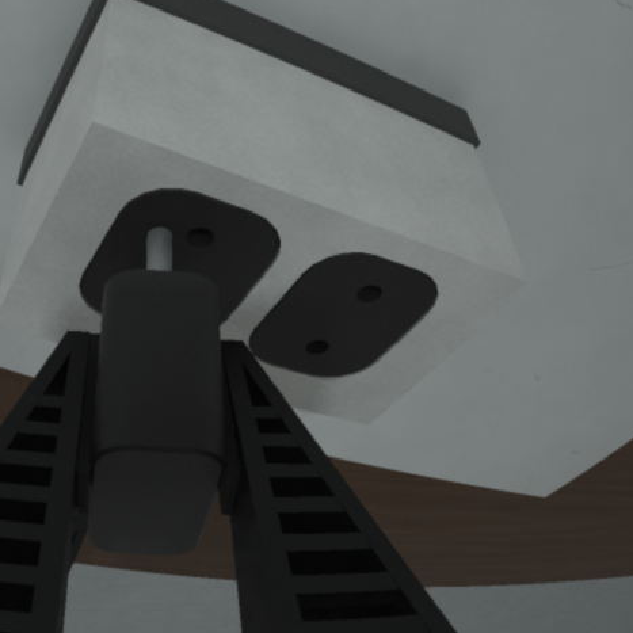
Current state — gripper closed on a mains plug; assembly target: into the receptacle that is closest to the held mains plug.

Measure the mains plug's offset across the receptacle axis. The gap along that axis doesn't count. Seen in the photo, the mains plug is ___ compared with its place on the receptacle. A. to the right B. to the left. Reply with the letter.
B
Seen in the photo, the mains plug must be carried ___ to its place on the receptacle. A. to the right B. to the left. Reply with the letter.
A
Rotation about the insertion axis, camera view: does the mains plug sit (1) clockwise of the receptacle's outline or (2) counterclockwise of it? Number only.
2
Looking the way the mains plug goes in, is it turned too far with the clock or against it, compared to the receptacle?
Against it
